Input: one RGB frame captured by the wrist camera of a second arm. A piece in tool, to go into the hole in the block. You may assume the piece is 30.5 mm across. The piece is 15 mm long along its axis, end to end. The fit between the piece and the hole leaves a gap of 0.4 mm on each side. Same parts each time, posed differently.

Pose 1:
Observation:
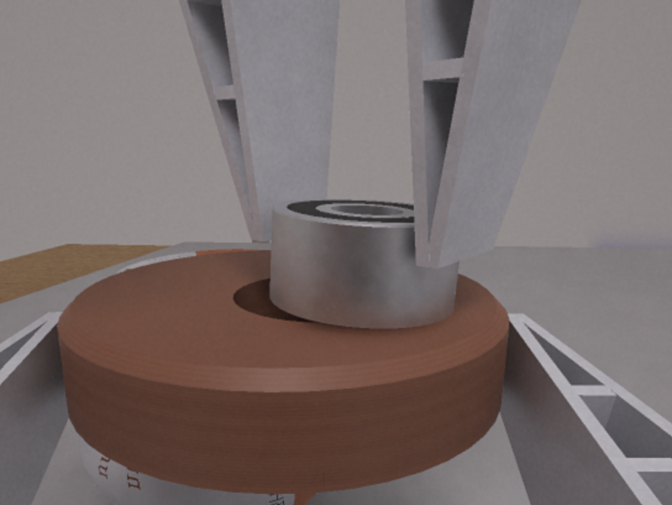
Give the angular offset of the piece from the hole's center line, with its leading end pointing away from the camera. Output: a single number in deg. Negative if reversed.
0

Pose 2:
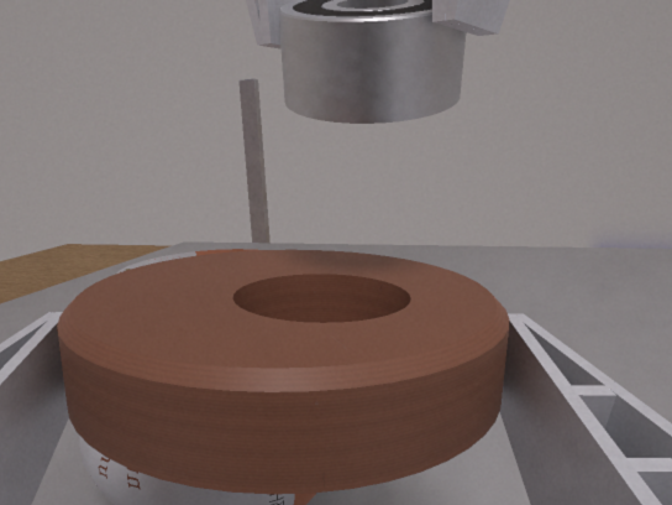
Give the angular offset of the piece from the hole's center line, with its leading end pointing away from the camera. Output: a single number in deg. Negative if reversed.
18

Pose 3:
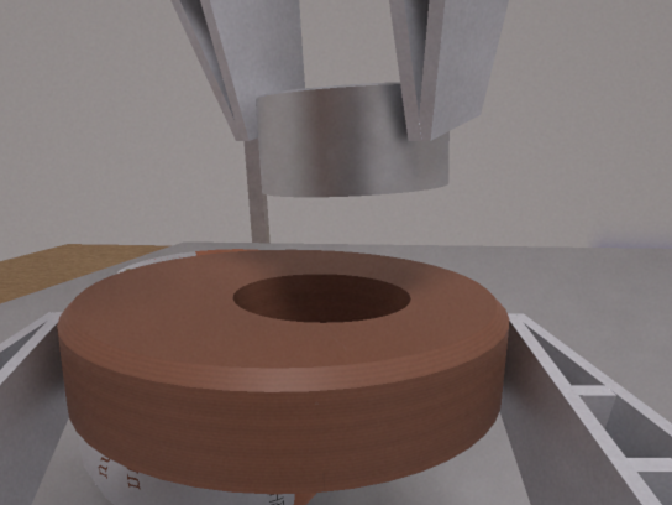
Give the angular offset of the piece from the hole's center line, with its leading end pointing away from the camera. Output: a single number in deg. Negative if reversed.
0

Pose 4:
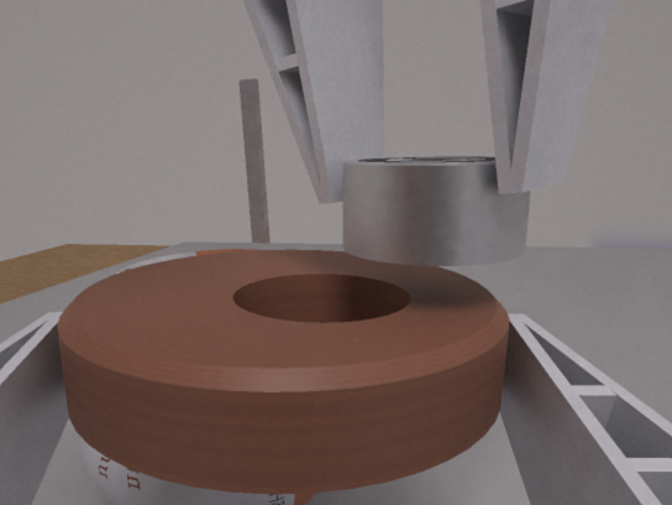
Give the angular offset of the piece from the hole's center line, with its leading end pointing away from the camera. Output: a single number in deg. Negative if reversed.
-1

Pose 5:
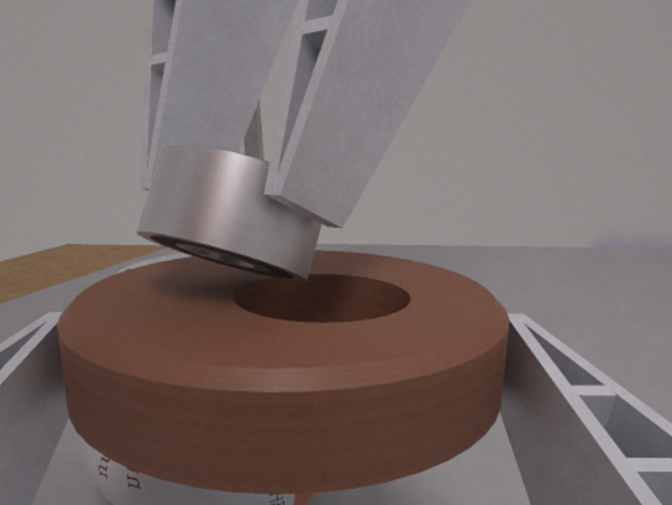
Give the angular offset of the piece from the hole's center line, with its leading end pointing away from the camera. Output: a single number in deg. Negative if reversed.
-19

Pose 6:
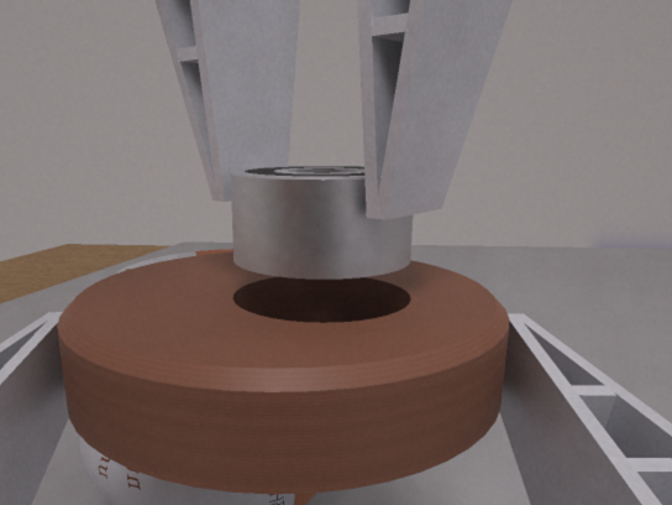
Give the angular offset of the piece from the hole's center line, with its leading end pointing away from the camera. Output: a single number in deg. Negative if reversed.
0

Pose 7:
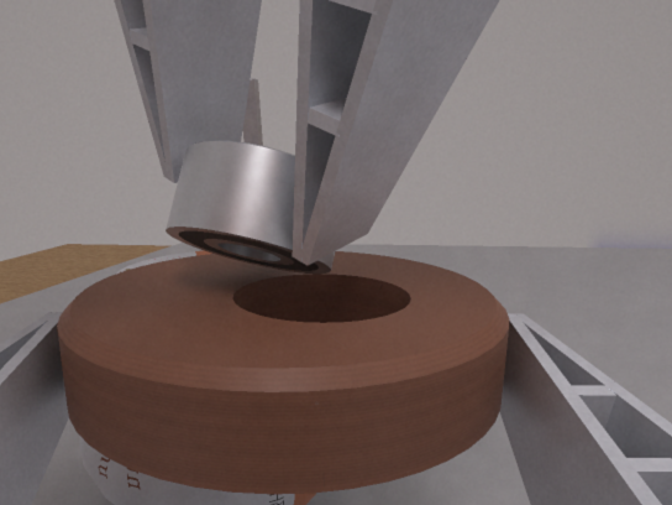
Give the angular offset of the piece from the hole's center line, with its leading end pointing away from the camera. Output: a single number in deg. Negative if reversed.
-21

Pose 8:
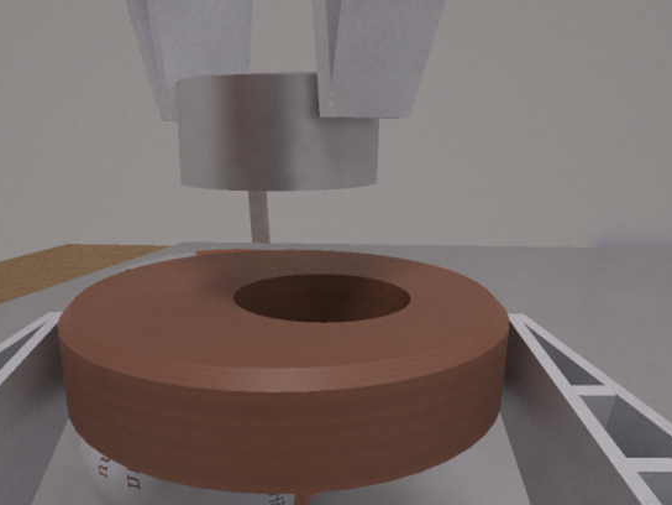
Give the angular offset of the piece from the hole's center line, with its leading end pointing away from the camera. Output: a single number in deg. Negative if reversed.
0
